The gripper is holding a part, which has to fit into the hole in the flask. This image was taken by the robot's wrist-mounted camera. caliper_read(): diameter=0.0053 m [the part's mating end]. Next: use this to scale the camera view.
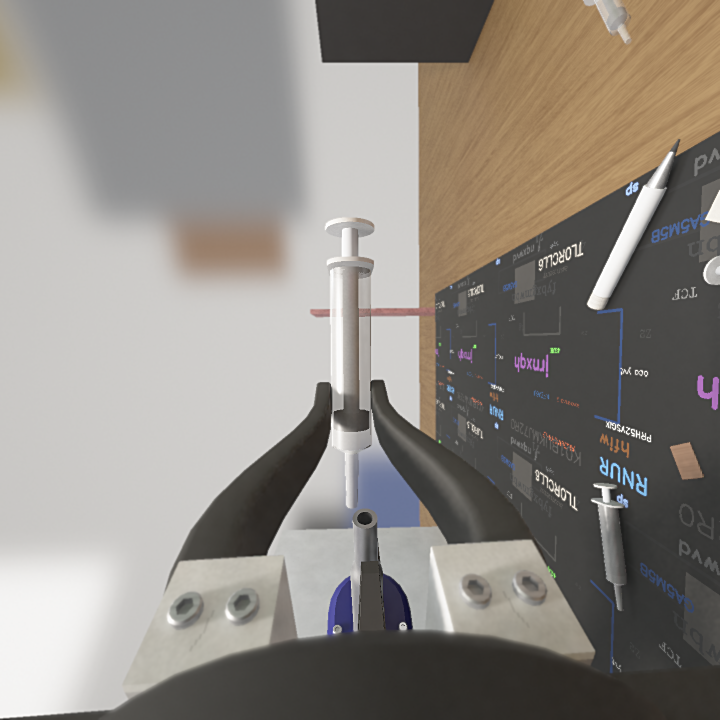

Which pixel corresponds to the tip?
(352, 505)
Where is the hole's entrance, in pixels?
(364, 518)
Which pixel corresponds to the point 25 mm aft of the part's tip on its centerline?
(351, 441)
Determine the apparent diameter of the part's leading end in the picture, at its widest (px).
11
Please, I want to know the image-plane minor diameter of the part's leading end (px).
5
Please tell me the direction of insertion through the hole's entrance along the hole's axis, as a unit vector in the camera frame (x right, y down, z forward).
[0.03, 0.92, 0.40]
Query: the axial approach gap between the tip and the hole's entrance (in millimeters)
2.8
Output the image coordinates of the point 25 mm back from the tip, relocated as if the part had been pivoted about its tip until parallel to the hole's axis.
(349, 453)
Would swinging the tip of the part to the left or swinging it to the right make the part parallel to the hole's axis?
right
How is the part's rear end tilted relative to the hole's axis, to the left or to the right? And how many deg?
1.9 degrees right
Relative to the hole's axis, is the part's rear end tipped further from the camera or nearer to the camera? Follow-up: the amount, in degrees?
21.4 degrees further
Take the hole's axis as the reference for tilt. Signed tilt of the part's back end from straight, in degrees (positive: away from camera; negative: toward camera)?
+21.4°
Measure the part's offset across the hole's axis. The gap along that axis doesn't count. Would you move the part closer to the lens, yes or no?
Yes
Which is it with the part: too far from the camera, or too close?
Too far from the camera, 3.6 mm.
